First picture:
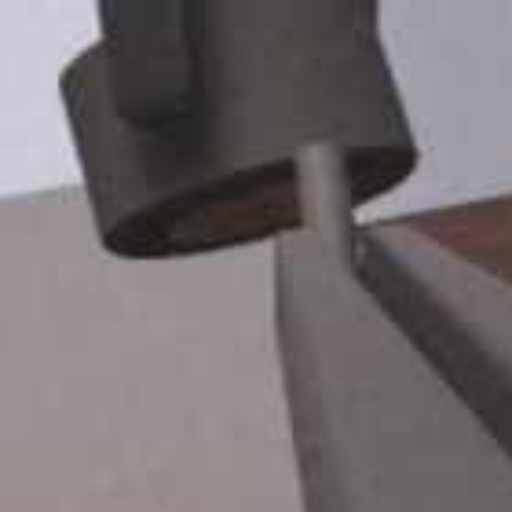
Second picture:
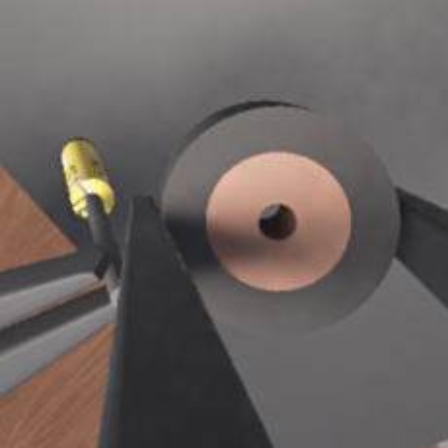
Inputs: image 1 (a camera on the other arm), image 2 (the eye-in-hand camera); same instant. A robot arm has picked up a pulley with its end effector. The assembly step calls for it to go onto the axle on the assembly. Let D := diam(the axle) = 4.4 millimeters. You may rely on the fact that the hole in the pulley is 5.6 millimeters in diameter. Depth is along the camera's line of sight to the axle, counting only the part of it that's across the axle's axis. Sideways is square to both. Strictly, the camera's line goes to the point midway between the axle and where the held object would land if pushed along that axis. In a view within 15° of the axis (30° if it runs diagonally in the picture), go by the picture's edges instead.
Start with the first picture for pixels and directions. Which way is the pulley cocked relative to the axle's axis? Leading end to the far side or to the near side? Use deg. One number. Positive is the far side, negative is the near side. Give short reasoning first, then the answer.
Leading end at [260, 211]
10 mm back along its center line: [233, 123]
If it were straight, that would be at [249, 122]
The difference has a component of 2.5 px to the near side
At about 3.07 px/mm, that's 2.5 / 3.07 = 0.8 mm
Its rear end leans asin(0.8 / 10) = 5° that way, so its leading end points to the far side
=> 5
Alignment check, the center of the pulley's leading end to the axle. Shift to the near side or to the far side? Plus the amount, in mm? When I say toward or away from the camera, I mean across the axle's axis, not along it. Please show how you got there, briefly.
The first picture: leading end at [260, 211], axle at [319, 151]
The second picture: leading end at [262, 201], axle at [123, 298]
Let g be the gap along the axis, d the offset away from the first picture's camera, and s the offset to the right in the first picture
s ≈ -6.2 mm
In the first picture it looks -5.5 mm out along the axis: 0.95 g - 0.31 d - 0.01 s = -5.5
In the second picture it looks 27.1 mm across the axis (right is positive): 0.98 d + 0.17 s = 27.1
Solving: g = 3.5 mm, d = 28.7 mm
=> 28.7 mm to the near side
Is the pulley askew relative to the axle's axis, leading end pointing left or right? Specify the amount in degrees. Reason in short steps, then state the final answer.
Leading end at [260, 211]
10 mm back along its center line: [233, 123]
If it were straight, that would be at [249, 122]
The difference has a component of 15.5 px left
At about 9.5 px/mm, that's 15.5 / 9.5 = 1.6 mm
Its rear end leans asin(1.6 / 10) = 9° that way, so its leading end points right
=> 9° right
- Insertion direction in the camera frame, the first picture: [0.04, 0.94, -0.34]
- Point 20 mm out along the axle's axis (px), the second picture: [137, 346]
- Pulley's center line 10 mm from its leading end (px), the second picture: [270, 211]
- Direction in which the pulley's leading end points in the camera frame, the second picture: [0.17, -0.09, 0.98]
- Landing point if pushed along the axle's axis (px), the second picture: [257, 196]
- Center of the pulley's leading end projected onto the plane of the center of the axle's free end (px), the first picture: [264, 243]
